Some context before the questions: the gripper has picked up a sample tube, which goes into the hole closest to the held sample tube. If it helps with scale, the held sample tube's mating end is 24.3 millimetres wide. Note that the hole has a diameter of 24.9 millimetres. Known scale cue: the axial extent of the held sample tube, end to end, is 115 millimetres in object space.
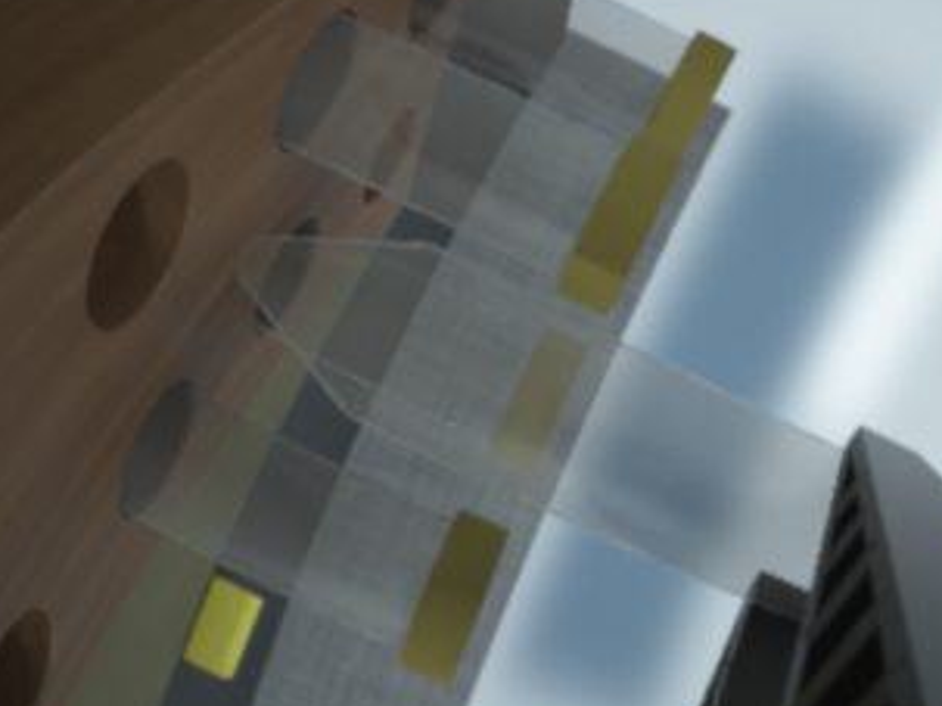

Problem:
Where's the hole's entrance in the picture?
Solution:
(143, 247)
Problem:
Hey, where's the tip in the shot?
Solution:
(249, 257)
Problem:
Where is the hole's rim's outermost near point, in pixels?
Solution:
(106, 230)
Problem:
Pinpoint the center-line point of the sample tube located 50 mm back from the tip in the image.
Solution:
(581, 425)
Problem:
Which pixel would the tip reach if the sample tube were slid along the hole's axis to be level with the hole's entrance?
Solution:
(157, 209)
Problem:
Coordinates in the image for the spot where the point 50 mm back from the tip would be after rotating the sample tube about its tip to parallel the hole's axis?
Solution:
(584, 419)
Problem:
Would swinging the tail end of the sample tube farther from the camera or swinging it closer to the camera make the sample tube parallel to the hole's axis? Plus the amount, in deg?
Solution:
closer, 1°
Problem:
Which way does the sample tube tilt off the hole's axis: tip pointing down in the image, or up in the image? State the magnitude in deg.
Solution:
up, 1°
